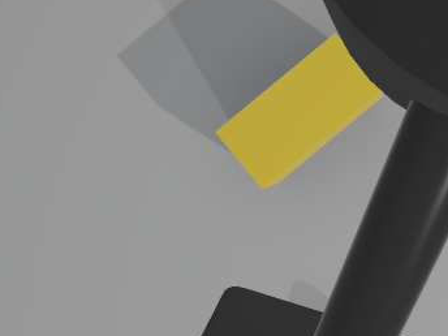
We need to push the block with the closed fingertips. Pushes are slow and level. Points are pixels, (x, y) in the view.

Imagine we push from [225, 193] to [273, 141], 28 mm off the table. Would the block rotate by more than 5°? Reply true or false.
false
